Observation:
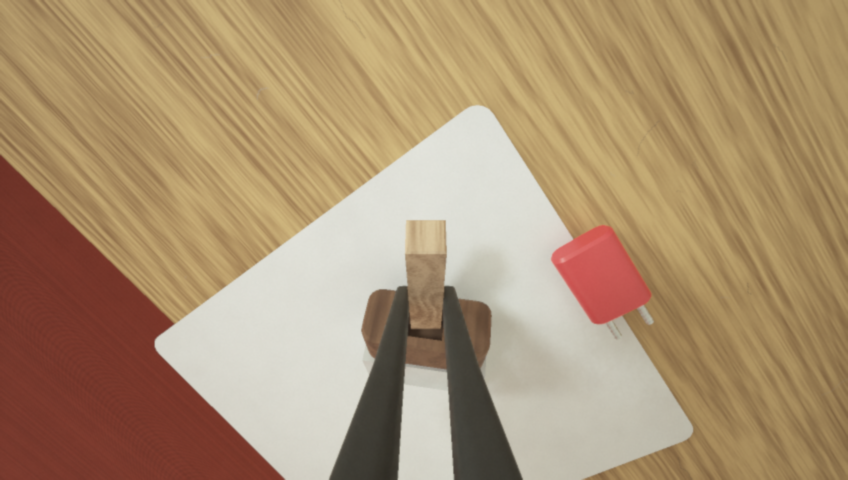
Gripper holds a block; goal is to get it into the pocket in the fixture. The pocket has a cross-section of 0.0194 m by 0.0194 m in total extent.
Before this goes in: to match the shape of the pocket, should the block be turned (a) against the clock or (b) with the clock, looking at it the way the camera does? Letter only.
b
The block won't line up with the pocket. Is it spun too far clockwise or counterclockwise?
It's spun 8° too far counterclockwise.
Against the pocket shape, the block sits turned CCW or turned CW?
CCW
